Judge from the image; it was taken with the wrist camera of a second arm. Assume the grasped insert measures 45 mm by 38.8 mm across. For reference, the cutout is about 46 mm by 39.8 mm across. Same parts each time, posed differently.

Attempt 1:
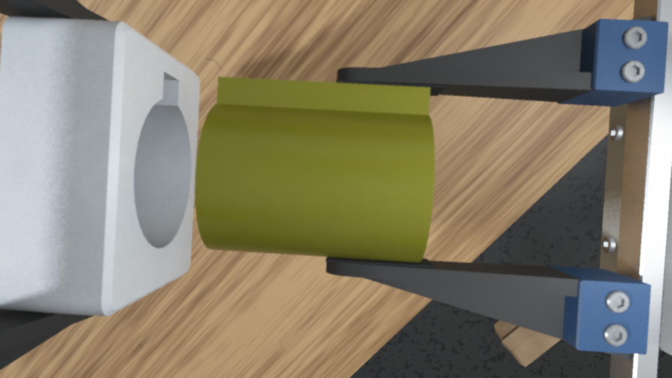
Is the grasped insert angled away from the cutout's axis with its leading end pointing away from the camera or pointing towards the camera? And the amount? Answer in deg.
0°
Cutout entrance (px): [166, 173]
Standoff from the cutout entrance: 13.9 mm

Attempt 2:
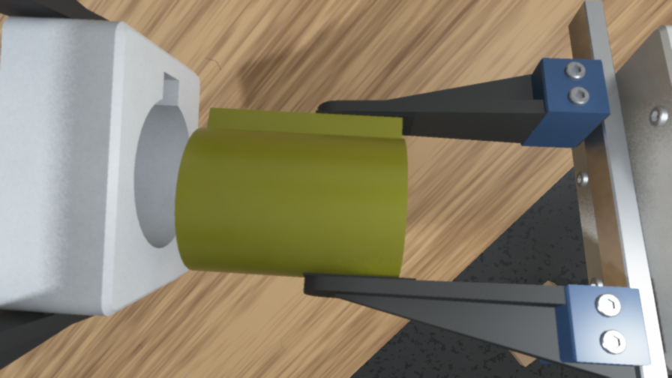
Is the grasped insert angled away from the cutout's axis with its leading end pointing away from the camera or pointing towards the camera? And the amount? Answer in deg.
0°
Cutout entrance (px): [166, 173]
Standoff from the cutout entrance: 8.5 mm

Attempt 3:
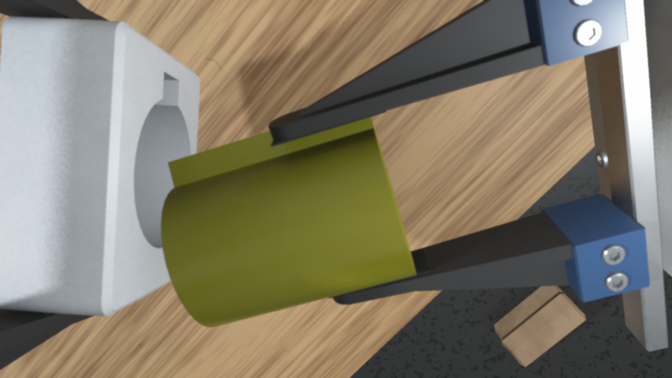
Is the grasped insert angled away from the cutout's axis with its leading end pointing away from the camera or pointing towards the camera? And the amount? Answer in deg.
7° away
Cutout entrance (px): [166, 173]
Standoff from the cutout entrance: 10.0 mm

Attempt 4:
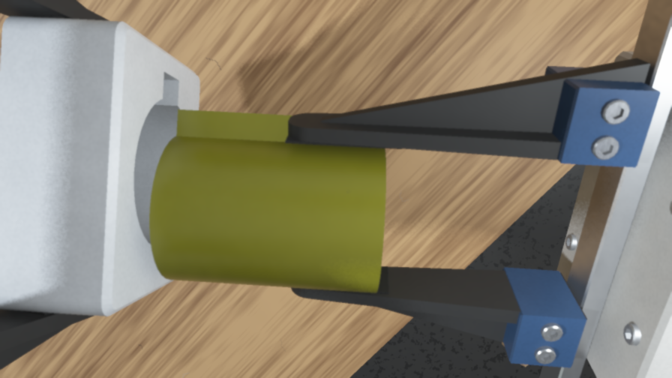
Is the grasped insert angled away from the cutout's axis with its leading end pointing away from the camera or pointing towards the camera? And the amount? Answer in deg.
0°
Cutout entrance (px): [166, 173]
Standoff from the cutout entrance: 3.4 mm

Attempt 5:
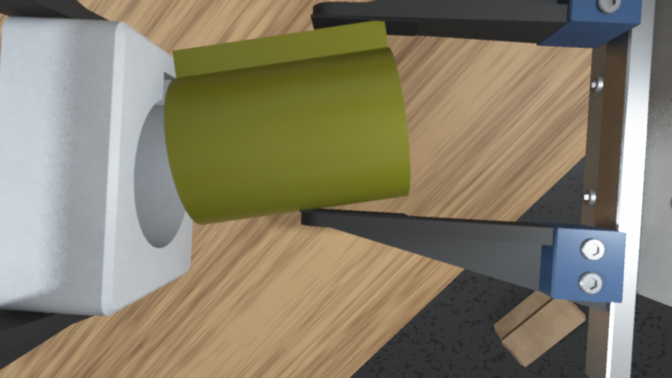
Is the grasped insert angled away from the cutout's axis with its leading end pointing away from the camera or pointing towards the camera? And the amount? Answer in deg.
1° towards
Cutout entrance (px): [166, 173]
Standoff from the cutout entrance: 7.2 mm
